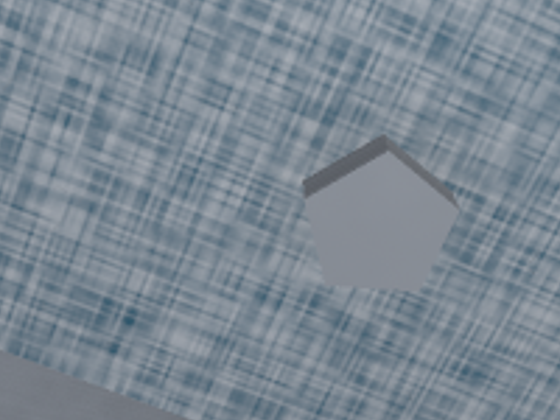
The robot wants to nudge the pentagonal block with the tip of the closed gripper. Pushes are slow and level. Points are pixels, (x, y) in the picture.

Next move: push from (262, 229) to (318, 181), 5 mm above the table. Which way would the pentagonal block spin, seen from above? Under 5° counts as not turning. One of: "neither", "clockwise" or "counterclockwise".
clockwise
